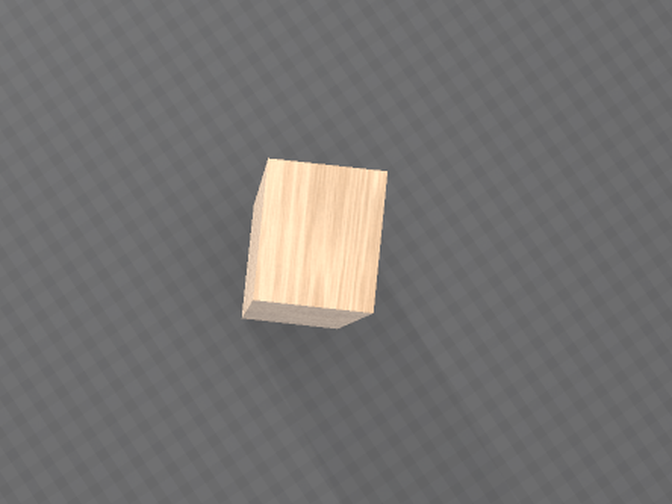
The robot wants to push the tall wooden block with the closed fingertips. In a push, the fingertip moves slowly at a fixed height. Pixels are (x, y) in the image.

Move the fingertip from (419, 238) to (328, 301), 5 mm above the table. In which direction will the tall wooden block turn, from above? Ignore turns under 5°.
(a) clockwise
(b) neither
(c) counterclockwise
a
